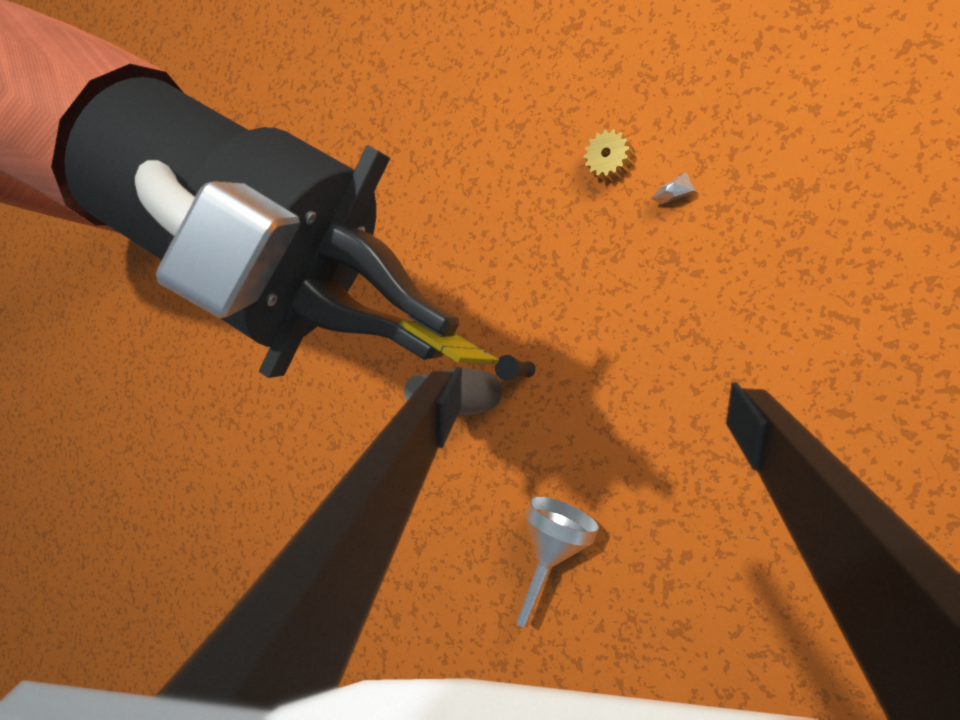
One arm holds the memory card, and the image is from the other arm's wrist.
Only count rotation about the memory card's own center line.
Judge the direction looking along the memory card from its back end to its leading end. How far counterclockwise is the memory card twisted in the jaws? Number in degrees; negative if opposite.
-5.9
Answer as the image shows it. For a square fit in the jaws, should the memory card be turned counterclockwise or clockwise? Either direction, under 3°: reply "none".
clockwise
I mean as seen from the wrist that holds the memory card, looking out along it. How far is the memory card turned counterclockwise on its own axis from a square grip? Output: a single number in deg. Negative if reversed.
-5.9
